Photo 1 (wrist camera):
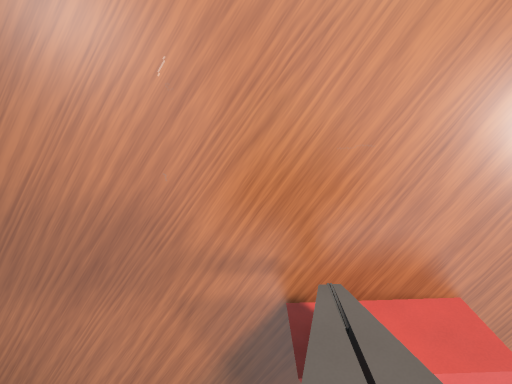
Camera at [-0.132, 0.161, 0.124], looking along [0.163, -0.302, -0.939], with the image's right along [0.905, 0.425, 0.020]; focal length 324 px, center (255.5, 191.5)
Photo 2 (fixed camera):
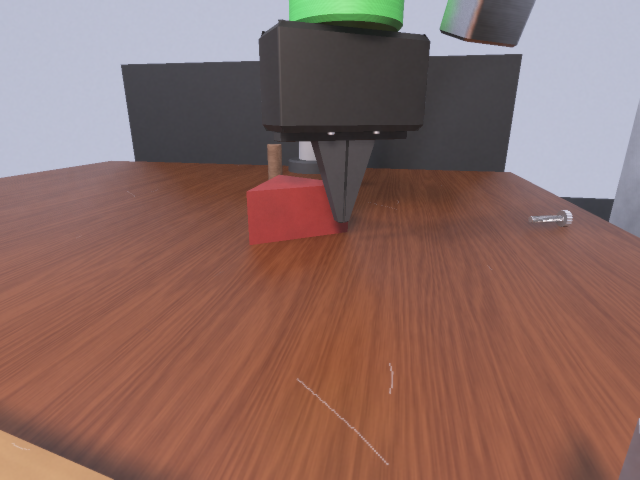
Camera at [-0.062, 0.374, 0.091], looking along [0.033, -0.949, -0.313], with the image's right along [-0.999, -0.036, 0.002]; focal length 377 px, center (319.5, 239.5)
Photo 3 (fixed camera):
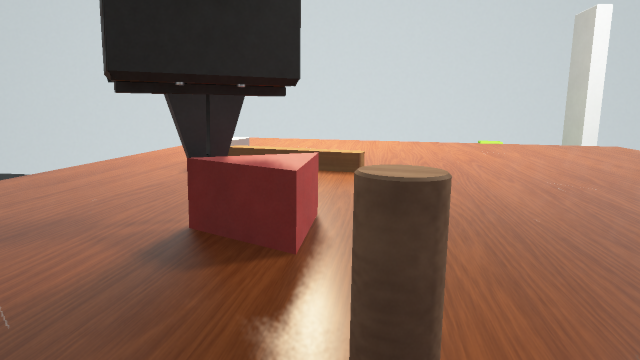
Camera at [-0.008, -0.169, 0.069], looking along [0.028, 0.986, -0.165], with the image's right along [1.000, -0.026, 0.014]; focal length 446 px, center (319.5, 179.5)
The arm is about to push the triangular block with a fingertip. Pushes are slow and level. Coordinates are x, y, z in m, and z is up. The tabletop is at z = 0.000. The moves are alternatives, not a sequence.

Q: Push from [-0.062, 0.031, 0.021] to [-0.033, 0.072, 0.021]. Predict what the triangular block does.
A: It slides along with almost no turn.

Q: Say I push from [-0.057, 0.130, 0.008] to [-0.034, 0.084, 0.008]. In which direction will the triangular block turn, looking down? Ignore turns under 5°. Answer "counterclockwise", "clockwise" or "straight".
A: straight

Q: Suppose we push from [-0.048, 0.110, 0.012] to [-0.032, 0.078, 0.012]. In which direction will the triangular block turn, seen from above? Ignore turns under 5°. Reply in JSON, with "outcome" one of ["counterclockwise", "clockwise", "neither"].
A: {"outcome": "neither"}
